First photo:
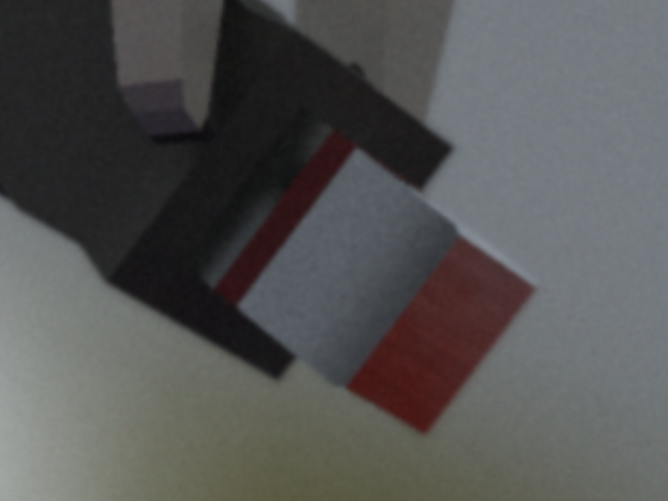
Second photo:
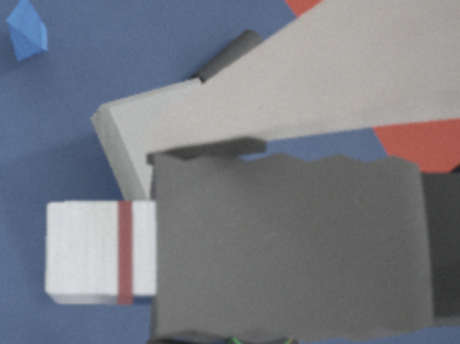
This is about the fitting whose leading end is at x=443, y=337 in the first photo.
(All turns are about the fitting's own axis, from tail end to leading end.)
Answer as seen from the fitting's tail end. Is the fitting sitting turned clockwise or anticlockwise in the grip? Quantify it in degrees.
Clockwise, 11°
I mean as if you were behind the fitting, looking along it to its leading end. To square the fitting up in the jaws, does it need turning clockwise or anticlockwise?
Anticlockwise
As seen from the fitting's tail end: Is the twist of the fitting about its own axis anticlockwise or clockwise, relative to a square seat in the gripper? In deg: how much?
Clockwise, 11°
